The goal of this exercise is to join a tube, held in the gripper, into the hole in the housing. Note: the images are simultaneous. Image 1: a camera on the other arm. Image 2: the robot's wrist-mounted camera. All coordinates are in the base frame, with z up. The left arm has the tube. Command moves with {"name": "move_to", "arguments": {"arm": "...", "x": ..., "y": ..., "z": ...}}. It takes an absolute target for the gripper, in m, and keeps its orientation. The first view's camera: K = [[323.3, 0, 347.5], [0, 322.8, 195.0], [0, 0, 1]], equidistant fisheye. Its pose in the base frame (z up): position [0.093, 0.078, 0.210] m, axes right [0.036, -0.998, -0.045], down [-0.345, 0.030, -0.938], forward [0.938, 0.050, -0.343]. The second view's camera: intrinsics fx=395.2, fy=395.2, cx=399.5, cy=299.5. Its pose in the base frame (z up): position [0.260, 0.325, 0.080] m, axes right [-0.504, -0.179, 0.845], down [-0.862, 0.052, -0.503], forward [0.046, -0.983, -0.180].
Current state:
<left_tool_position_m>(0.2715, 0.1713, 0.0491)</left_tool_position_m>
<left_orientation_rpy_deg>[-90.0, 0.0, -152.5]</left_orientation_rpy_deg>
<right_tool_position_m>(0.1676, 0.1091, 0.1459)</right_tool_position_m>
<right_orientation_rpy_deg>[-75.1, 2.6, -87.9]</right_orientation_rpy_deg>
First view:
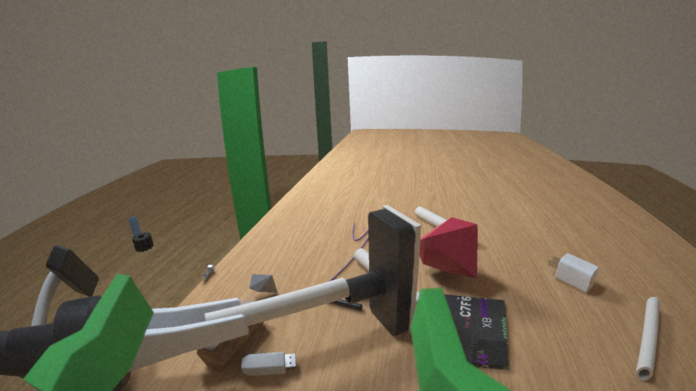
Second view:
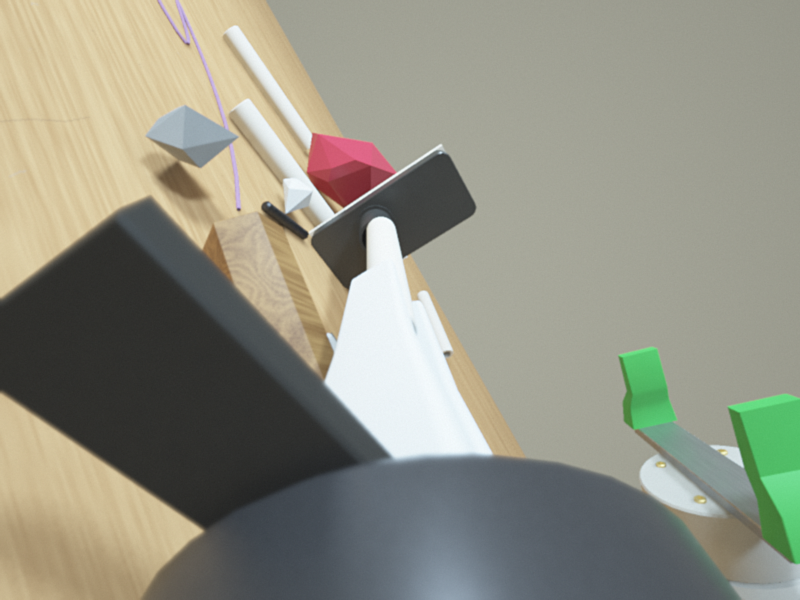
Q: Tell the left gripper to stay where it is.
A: {"name": "move_to", "arguments": {"arm": "left", "x": 0.2715, "y": 0.1713, "z": 0.0491}}
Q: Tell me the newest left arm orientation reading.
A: [-90.0, 0.0, -152.5]
